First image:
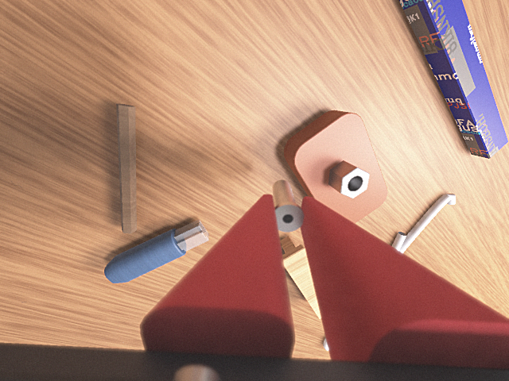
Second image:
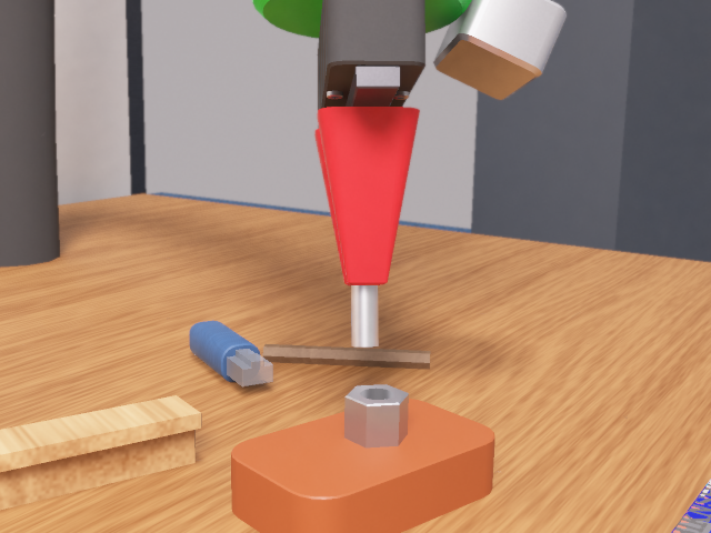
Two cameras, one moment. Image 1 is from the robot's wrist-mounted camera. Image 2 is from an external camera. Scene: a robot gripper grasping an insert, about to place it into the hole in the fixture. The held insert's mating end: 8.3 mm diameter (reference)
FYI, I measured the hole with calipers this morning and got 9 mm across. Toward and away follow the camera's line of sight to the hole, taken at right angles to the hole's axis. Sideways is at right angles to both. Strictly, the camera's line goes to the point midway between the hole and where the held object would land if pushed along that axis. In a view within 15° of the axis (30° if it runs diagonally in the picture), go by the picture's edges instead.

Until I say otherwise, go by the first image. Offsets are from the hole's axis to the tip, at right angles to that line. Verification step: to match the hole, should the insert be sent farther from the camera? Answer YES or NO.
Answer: YES
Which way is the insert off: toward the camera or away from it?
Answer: Toward the camera, 31.9 mm.
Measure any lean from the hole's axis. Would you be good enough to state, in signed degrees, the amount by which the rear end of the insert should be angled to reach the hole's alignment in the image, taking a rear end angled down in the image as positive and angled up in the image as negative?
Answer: -9°
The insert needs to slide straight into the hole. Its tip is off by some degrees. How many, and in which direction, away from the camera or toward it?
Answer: 11 degrees, away from the camera.
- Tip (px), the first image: (281, 188)
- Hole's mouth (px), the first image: (355, 183)
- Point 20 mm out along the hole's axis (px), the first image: (386, 202)
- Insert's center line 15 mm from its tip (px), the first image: (284, 204)
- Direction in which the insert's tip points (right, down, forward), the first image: [0.01, -0.41, 0.91]
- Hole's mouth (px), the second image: (377, 394)
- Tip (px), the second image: (365, 346)
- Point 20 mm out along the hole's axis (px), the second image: (379, 321)
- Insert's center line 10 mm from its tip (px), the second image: (364, 313)
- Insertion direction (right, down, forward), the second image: [-0.02, 0.98, 0.20]
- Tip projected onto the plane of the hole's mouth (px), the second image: (365, 349)
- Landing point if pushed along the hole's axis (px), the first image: (280, 187)
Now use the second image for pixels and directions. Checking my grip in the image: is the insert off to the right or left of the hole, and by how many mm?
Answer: Left, 3.8 mm
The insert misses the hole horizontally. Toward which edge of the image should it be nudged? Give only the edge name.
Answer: right
